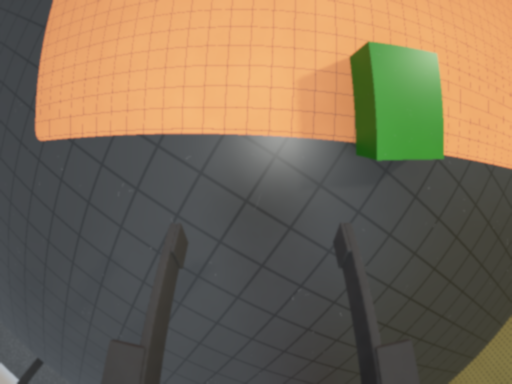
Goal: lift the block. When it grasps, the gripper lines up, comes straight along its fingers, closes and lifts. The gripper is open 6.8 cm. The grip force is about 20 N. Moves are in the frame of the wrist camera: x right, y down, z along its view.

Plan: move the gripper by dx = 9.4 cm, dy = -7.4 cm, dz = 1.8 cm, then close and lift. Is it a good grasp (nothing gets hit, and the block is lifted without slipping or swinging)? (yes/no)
yes
